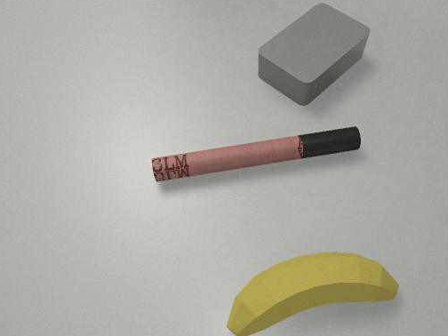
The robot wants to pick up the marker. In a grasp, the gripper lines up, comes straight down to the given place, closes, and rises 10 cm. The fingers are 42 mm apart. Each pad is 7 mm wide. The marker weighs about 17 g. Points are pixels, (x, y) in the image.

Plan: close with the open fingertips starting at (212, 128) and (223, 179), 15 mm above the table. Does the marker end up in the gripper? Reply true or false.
false
